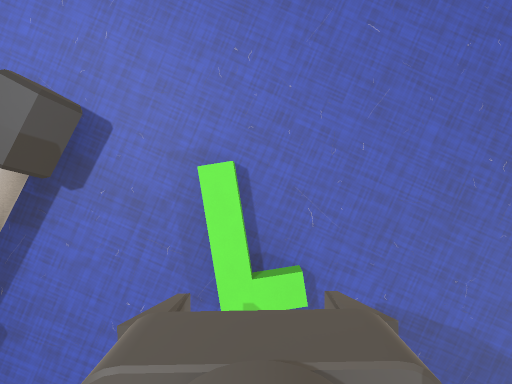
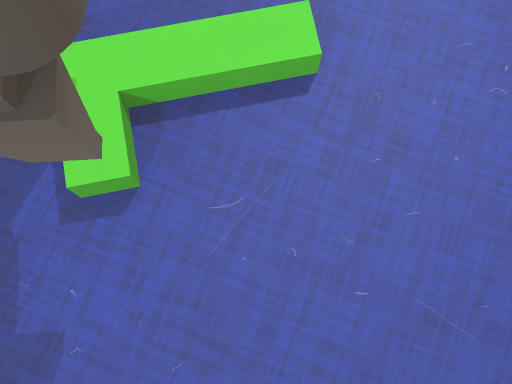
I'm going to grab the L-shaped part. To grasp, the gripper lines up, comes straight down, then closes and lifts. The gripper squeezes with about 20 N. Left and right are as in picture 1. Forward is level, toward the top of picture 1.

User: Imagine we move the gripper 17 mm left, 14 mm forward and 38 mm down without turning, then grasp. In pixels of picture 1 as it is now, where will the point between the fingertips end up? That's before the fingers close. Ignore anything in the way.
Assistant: [228, 261]

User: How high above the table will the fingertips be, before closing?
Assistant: 27 mm

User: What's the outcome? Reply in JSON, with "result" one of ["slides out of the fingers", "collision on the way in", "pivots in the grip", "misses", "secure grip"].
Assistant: {"result": "misses"}

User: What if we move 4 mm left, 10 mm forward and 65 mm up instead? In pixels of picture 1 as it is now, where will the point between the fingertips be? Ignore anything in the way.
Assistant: [246, 367]

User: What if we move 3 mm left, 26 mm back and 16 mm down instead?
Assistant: [252, 348]

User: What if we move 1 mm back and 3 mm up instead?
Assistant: [257, 314]
